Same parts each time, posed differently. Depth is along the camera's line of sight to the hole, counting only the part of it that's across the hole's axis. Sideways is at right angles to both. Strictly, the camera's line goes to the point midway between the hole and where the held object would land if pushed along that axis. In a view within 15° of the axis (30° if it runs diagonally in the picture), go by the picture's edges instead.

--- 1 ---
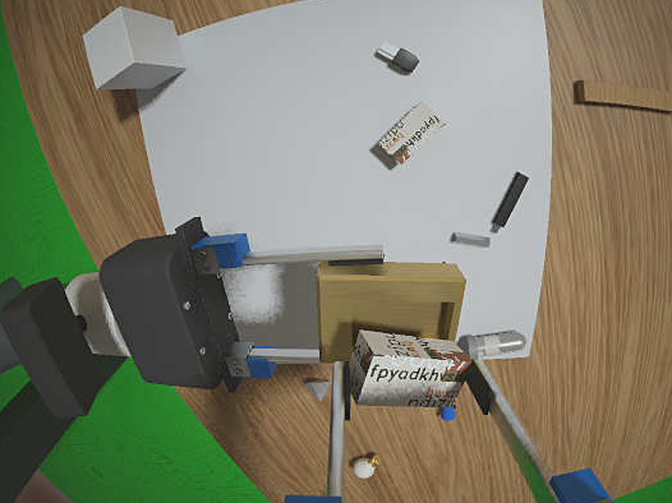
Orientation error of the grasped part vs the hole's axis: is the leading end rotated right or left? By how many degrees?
Left, 16°
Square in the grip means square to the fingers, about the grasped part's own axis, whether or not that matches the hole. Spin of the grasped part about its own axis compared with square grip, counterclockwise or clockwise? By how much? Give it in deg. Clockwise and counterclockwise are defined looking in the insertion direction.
Clockwise, 15°
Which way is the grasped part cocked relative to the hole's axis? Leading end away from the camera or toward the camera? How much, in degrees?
Away, 1°
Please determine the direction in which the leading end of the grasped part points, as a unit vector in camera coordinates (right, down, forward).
[-0.25, -0.41, 0.88]

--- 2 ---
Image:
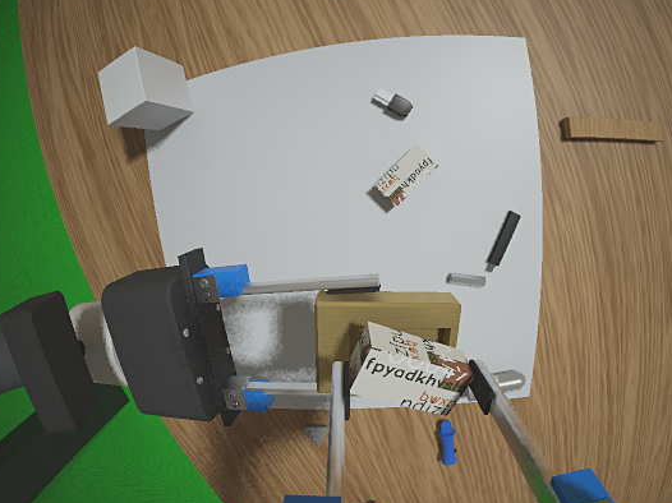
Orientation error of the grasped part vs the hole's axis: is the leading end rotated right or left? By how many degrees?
0°
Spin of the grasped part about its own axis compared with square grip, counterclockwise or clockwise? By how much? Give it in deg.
Clockwise, 20°
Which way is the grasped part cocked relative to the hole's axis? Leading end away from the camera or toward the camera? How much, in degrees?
Toward, 8°
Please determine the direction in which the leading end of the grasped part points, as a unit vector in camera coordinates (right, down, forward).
[-0.04, -0.47, 0.88]

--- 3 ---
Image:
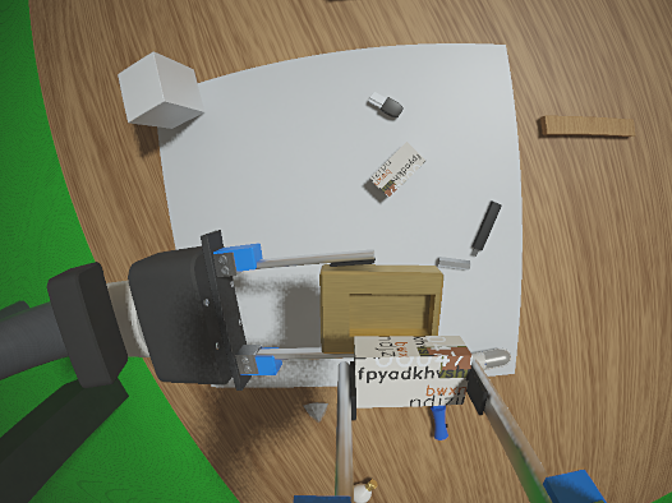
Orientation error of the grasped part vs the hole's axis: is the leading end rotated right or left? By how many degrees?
0°
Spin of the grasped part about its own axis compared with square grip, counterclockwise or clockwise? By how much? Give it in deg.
0°
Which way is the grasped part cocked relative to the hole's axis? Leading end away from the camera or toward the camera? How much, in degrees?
0°
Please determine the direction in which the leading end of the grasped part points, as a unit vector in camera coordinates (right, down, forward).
[-0.01, -0.35, 0.94]

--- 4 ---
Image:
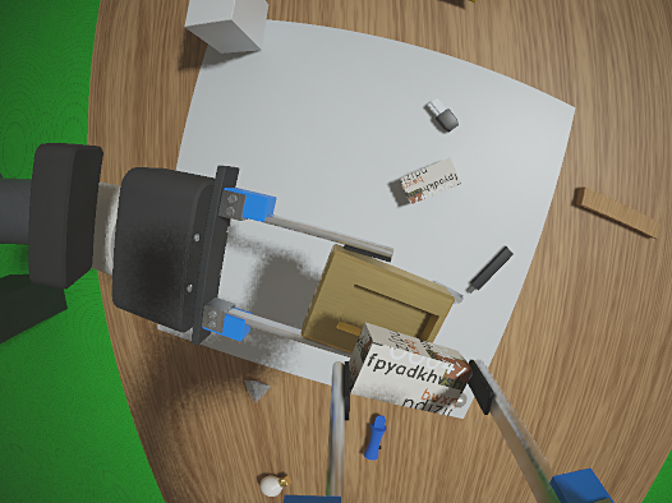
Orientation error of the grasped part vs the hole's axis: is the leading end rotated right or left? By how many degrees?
Left, 6°
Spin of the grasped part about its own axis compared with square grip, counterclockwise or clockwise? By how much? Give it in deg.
Clockwise, 20°
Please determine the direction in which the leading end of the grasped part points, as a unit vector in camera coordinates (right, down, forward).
[-0.12, -0.34, 0.93]

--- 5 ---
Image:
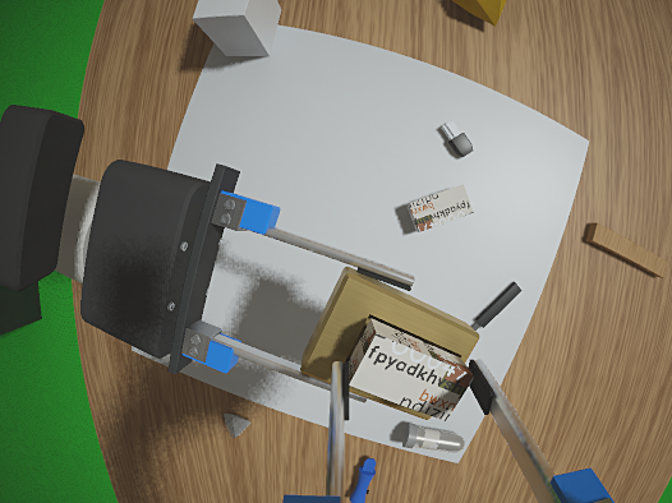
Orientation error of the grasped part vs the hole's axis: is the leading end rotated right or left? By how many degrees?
0°
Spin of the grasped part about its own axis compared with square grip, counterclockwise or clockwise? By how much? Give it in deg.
Clockwise, 25°
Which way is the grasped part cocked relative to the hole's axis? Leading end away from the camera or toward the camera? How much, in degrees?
0°
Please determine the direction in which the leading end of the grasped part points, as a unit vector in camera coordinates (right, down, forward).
[-0.05, -0.27, 0.96]

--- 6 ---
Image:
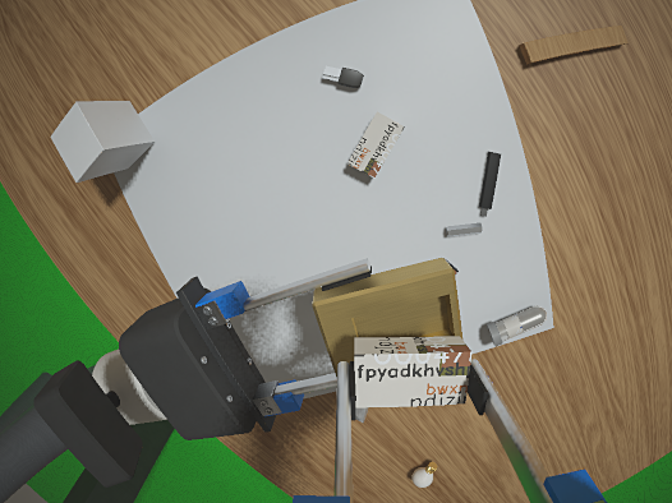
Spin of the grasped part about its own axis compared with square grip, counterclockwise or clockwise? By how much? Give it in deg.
Counterclockwise, 1°
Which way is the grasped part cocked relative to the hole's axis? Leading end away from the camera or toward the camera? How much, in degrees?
Away, 11°
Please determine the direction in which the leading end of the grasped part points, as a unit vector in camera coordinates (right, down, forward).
[0.02, -0.26, 0.97]

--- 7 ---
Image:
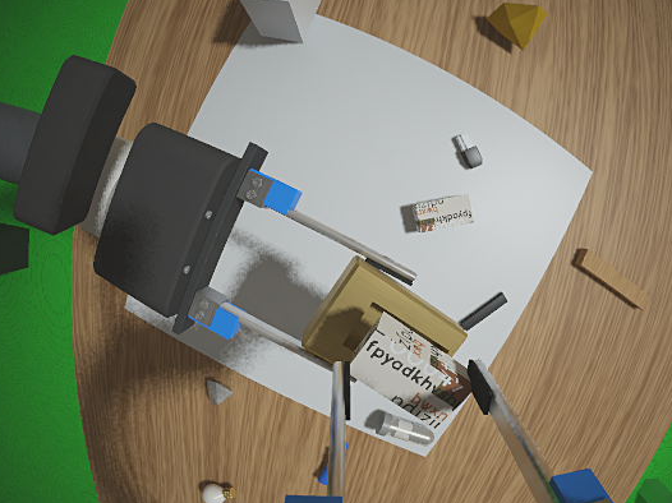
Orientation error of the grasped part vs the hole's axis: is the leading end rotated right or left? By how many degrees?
Right, 16°
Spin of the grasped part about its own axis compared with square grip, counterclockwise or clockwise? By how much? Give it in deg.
Clockwise, 31°
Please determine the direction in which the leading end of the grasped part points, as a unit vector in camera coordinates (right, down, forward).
[0.23, -0.34, 0.91]

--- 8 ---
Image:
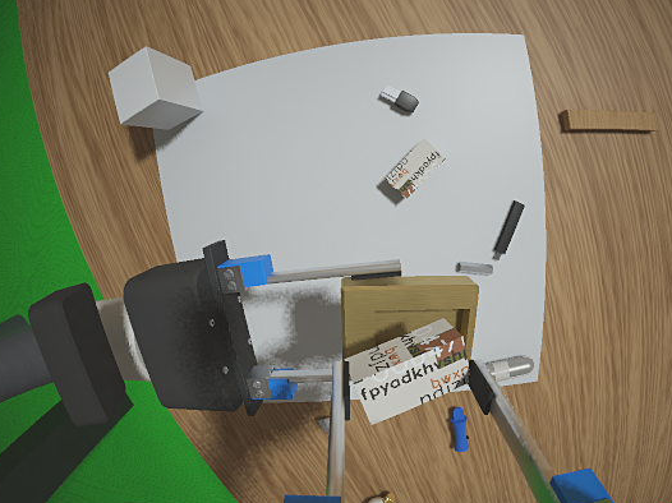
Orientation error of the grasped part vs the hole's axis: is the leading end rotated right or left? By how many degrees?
Left, 9°
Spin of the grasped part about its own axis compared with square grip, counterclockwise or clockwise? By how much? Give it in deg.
Counterclockwise, 20°
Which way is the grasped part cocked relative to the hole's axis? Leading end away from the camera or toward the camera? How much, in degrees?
Toward, 5°
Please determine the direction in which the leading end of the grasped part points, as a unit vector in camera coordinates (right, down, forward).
[-0.18, -0.36, 0.92]
